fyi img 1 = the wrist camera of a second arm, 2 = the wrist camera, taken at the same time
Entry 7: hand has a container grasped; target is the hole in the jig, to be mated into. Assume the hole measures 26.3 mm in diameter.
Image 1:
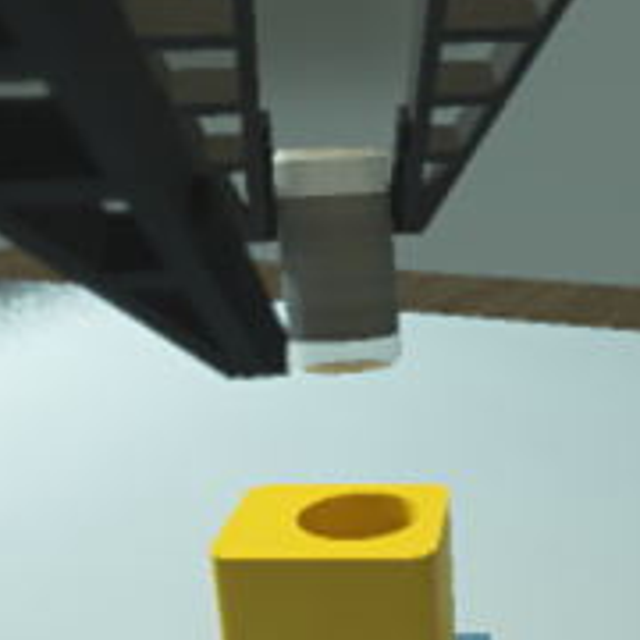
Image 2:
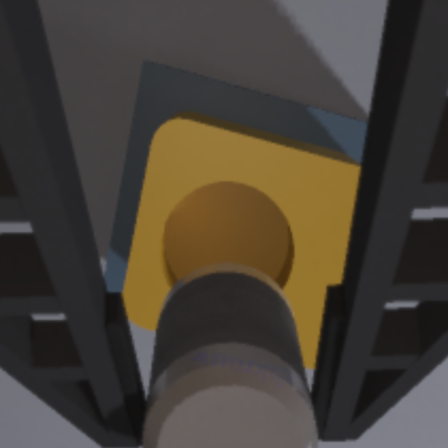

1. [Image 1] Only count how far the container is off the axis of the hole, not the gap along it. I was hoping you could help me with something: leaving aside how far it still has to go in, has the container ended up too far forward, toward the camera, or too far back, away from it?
back
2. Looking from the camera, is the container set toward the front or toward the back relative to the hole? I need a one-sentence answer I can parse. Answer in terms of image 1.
It is set toward the back.
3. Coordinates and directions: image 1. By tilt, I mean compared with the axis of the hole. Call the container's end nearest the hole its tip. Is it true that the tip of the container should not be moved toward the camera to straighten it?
Yes
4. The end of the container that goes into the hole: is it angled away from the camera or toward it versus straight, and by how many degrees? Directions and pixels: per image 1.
Toward the camera, 8°
